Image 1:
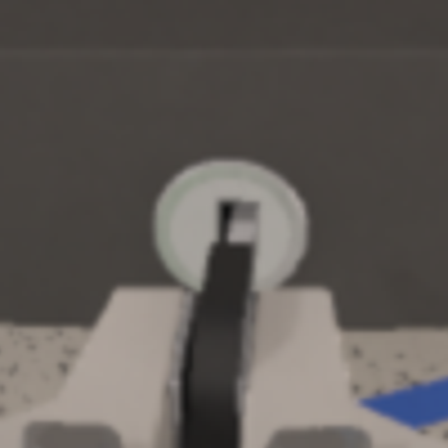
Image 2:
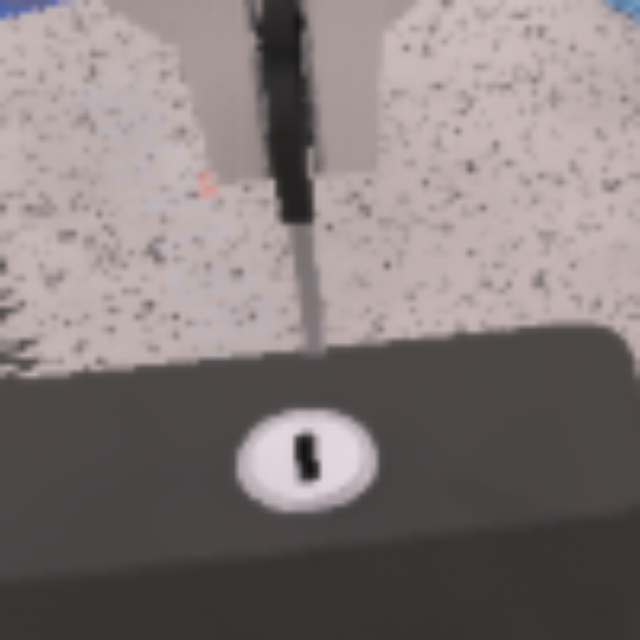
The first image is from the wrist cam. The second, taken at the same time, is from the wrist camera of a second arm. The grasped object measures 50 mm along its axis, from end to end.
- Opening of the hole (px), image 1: (229, 233)
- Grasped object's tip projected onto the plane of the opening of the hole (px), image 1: (252, 171)
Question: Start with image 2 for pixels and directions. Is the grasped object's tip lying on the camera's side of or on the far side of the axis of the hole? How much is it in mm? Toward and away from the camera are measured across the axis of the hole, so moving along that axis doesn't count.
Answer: Far side, 8 mm
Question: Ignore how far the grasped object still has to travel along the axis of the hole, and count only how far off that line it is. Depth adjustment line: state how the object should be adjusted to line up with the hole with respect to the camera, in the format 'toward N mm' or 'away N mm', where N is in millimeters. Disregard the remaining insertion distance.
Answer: toward 8 mm
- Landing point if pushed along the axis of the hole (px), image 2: (323, 411)
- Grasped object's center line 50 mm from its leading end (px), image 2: (277, 14)
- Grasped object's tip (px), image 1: (247, 211)
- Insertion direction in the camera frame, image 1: [0.00, -0.21, 0.98]
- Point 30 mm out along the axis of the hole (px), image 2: (285, 286)
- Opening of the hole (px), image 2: (306, 457)
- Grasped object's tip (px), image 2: (316, 349)
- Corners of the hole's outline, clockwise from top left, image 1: (216, 199), (241, 199), (243, 266), (218, 266)
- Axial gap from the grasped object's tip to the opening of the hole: 12 mm
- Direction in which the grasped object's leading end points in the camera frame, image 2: [-0.03, 0.63, 0.78]
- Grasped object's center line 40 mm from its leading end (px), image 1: (220, 405)
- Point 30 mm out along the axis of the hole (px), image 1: (210, 359)
